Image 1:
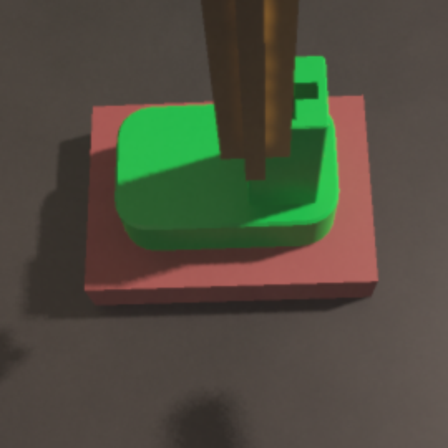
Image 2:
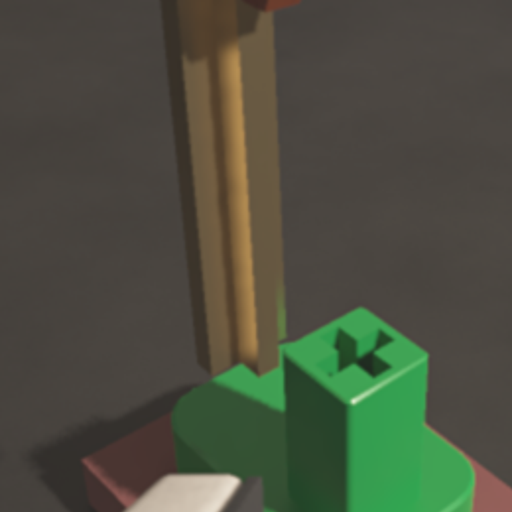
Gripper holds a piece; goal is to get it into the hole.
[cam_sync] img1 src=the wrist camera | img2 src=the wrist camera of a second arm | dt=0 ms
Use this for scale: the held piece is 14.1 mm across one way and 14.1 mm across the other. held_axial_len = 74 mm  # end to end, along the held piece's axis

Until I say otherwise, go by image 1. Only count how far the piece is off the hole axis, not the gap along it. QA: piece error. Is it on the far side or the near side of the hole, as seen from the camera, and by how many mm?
Near side, 17.9 mm
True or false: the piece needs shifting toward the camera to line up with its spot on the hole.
False
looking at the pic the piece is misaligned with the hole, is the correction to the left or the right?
to the right
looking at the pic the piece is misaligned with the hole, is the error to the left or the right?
to the left
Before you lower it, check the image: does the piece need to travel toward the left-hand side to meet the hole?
No
